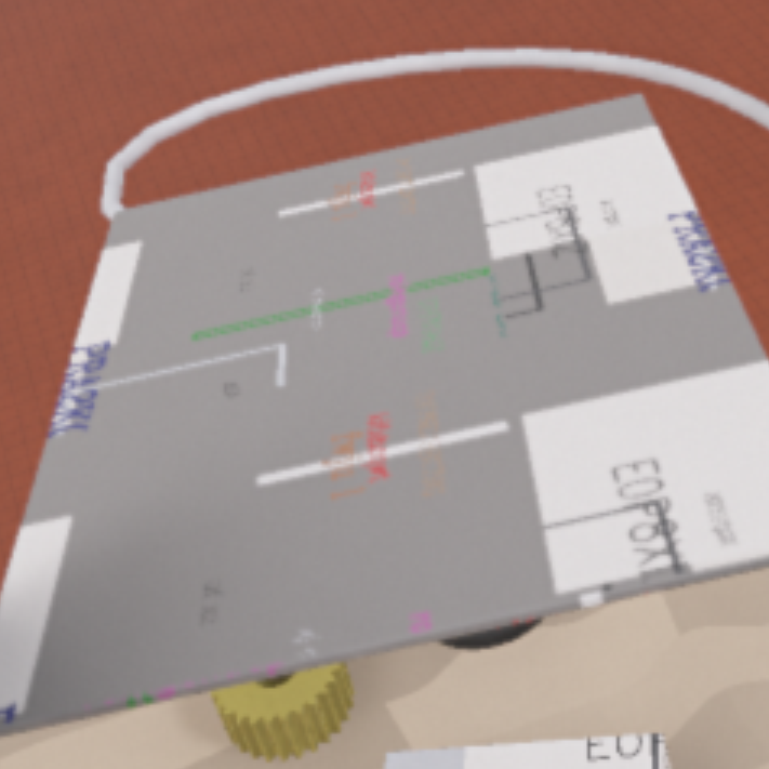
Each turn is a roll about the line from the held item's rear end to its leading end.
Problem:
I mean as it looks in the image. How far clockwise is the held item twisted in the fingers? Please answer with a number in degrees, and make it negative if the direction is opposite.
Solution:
-14
